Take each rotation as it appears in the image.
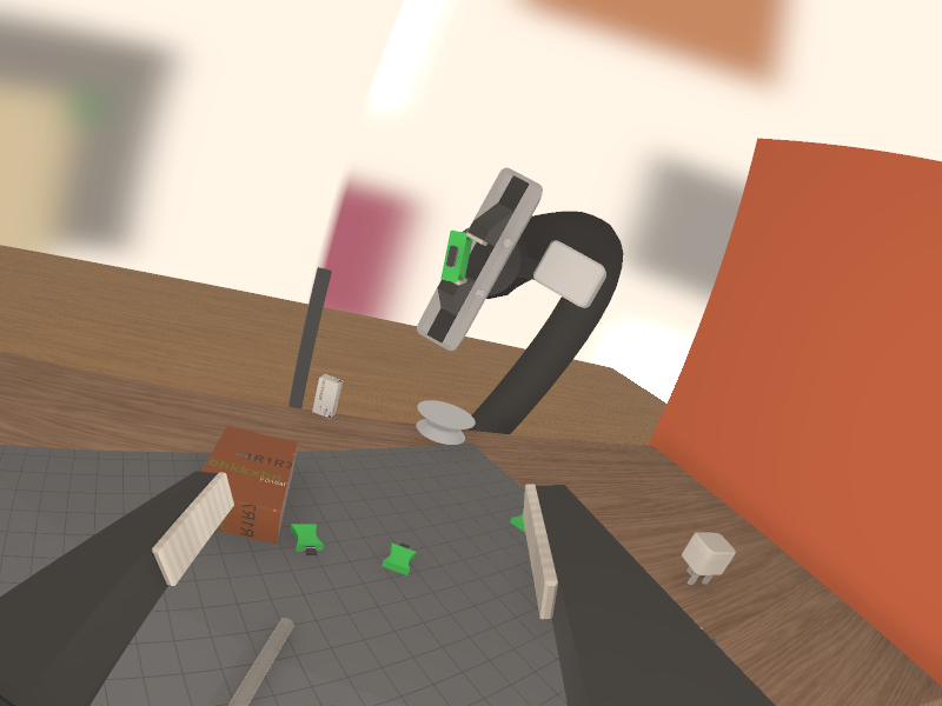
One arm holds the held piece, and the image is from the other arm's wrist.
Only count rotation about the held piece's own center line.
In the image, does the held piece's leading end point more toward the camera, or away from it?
toward
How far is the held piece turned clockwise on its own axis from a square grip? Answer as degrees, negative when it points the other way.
-17
